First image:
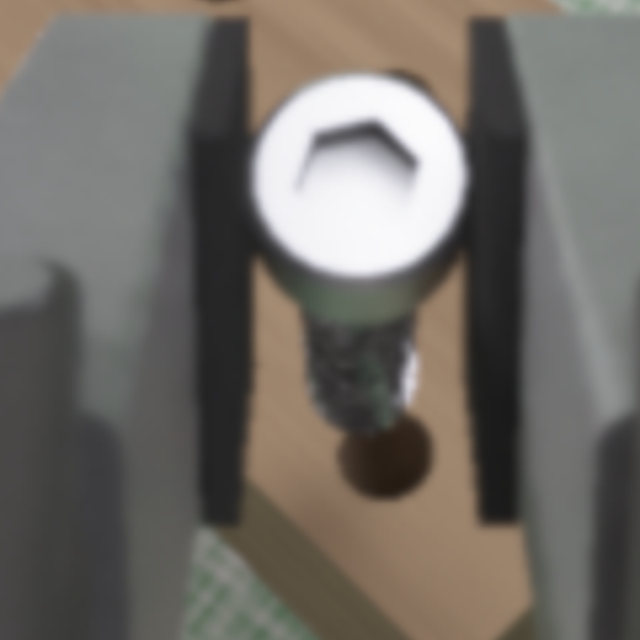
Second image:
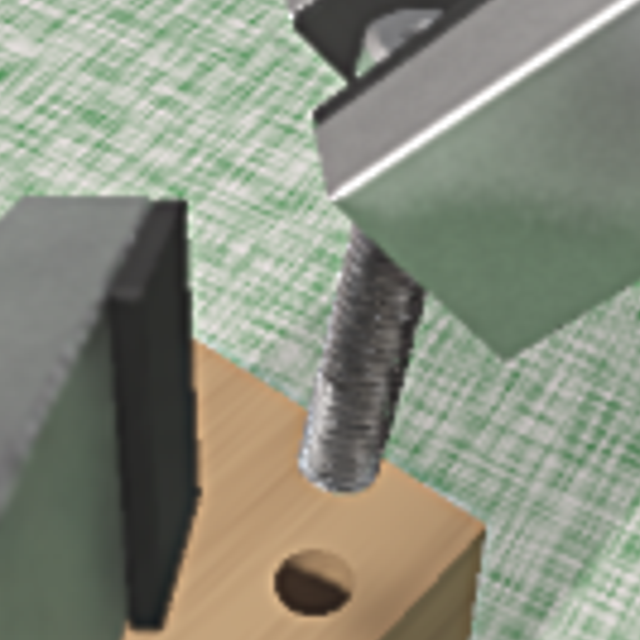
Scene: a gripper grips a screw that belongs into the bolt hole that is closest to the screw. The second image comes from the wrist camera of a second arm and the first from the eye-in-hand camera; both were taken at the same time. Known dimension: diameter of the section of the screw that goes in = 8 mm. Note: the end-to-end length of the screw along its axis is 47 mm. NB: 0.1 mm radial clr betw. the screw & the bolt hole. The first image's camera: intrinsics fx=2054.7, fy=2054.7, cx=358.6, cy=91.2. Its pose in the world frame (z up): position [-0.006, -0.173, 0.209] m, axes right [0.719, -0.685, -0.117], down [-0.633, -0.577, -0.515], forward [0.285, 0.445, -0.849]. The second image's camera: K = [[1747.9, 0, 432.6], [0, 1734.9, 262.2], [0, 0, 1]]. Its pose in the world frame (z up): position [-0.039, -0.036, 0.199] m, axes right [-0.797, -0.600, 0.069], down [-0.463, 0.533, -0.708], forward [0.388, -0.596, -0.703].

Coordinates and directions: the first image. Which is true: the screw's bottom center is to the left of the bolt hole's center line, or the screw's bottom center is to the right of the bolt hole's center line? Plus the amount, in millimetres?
1 mm left

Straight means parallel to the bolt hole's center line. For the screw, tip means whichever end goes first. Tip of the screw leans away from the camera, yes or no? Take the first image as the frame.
Yes

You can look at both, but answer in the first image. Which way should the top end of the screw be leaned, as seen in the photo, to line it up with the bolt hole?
Left

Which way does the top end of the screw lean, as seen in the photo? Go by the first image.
Right

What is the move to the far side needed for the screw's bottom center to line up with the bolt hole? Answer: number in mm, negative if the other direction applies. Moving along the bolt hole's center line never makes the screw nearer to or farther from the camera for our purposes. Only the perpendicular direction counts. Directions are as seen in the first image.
2

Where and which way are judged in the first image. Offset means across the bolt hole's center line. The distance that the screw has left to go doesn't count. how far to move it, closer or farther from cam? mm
farther, 2 mm

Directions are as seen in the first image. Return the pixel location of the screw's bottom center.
(359, 385)

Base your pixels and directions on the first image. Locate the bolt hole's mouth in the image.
(385, 454)

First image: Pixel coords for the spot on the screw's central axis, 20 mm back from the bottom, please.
(359, 311)

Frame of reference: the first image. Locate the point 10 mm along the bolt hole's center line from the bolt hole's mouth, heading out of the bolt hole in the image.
(372, 407)

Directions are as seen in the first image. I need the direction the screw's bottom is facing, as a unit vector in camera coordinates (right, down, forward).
[0.00, 0.37, 0.93]

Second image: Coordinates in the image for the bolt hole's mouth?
(314, 582)

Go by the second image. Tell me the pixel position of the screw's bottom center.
(337, 467)

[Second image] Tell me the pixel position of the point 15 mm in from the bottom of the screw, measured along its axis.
(367, 347)

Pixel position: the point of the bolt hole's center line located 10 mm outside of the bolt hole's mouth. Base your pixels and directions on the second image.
(316, 523)

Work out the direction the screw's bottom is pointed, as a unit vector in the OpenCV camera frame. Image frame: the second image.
[-0.21, 0.79, 0.58]

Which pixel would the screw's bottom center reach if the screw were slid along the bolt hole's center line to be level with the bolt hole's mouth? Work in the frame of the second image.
(332, 581)

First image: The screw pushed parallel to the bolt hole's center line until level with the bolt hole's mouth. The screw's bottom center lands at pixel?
(385, 474)

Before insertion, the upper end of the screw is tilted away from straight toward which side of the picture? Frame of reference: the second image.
Right

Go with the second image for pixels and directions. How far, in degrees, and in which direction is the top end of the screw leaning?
8.3° to the right
